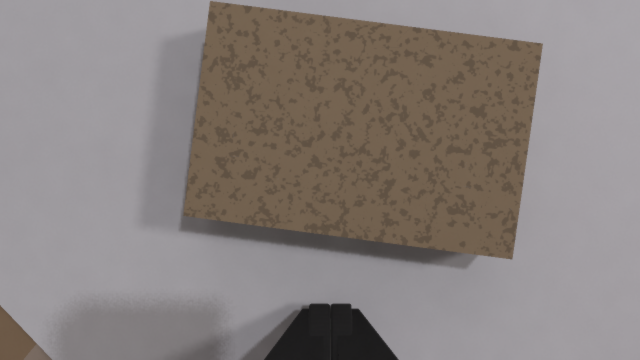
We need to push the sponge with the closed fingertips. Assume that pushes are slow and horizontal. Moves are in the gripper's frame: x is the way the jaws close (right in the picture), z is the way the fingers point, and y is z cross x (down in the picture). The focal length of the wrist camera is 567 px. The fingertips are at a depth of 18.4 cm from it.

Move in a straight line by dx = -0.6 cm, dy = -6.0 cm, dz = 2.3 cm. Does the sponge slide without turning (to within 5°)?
No.
